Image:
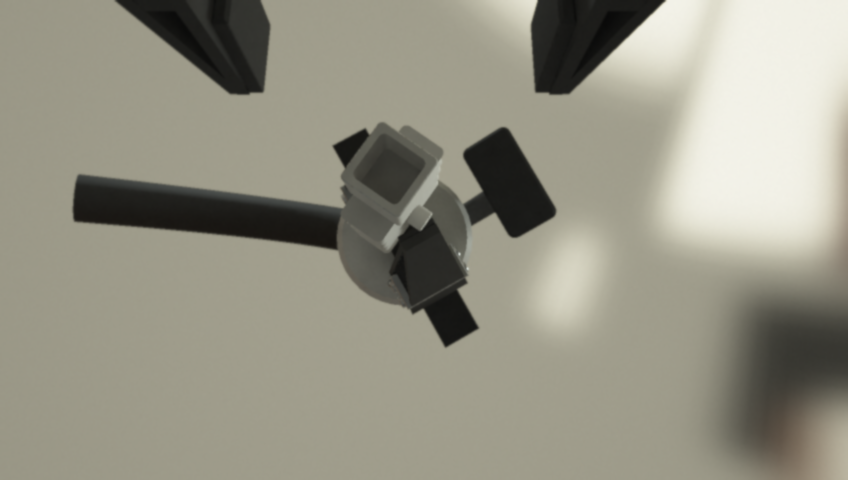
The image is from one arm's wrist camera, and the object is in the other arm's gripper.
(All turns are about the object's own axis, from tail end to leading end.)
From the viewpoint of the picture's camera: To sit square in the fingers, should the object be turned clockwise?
yes
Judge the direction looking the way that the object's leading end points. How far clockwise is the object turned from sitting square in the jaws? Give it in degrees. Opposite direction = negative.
+26
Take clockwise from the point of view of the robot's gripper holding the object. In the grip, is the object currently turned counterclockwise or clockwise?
clockwise
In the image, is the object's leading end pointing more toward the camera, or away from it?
toward
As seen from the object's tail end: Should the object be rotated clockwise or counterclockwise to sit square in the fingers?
counterclockwise
